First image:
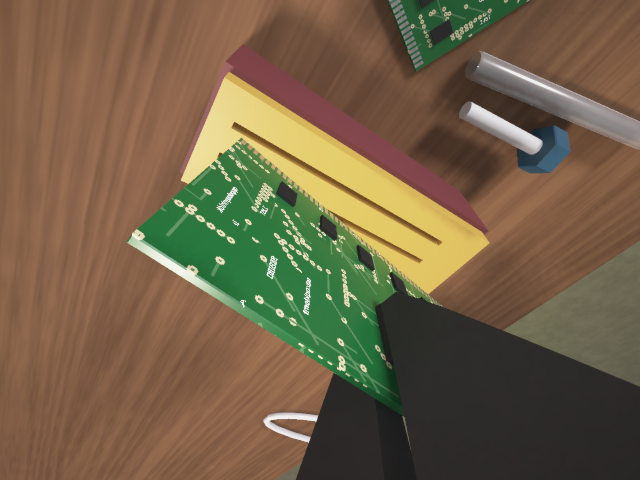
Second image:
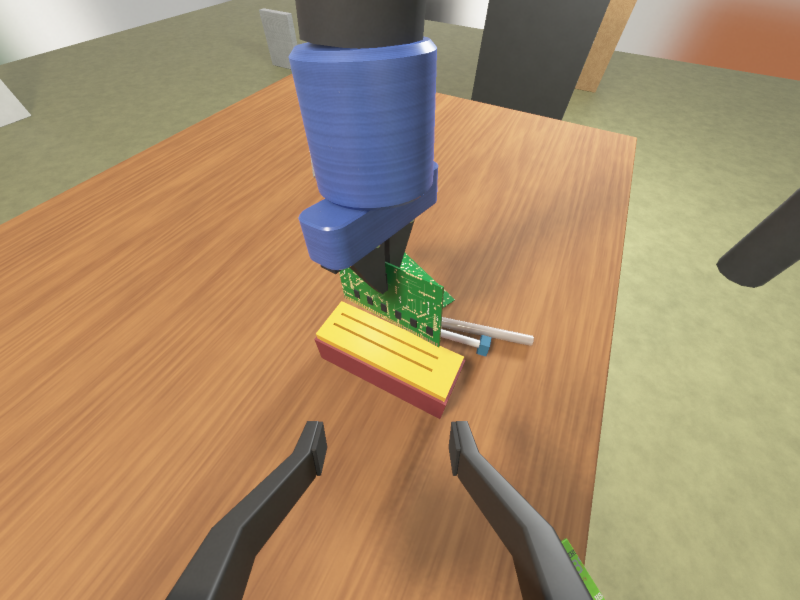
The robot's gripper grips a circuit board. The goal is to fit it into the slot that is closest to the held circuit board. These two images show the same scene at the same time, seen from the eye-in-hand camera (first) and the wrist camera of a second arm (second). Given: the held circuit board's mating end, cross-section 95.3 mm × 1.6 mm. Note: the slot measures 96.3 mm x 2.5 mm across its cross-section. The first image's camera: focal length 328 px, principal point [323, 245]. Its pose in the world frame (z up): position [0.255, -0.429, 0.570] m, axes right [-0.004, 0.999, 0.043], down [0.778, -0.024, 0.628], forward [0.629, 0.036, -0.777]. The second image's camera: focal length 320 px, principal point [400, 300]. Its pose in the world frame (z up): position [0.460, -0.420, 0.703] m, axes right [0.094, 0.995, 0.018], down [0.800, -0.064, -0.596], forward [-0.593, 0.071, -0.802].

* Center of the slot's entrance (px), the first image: [351, 192]
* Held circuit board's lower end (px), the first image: [362, 242]
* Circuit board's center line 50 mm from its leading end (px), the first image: [390, 368]
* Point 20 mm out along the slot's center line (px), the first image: [358, 223]
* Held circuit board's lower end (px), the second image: [388, 320]
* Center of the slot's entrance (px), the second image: [387, 335]
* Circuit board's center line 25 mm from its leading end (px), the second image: [386, 297]
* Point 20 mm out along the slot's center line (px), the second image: [387, 322]
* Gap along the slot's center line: 27.3 mm
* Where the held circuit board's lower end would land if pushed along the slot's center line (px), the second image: [388, 337]
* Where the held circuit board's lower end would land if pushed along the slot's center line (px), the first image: [353, 198]
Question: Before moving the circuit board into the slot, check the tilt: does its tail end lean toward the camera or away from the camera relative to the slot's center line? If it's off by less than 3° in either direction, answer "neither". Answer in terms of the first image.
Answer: Toward
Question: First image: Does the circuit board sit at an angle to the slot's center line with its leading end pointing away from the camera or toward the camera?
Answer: Away
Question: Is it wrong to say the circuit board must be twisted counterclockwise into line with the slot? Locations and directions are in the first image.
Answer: No
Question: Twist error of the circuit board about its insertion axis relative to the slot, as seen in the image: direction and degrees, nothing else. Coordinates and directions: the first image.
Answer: clockwise 9°
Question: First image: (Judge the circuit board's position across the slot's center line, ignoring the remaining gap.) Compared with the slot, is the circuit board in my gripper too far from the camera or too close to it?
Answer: It's too far from the camera.
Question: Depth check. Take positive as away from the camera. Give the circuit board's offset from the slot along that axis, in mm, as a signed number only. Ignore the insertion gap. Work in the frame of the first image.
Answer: +2.5
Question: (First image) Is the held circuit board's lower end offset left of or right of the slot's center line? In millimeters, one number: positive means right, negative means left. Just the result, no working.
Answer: +0.1
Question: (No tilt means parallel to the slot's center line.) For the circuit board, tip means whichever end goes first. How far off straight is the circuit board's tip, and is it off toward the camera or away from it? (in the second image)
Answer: 10°, toward the camera
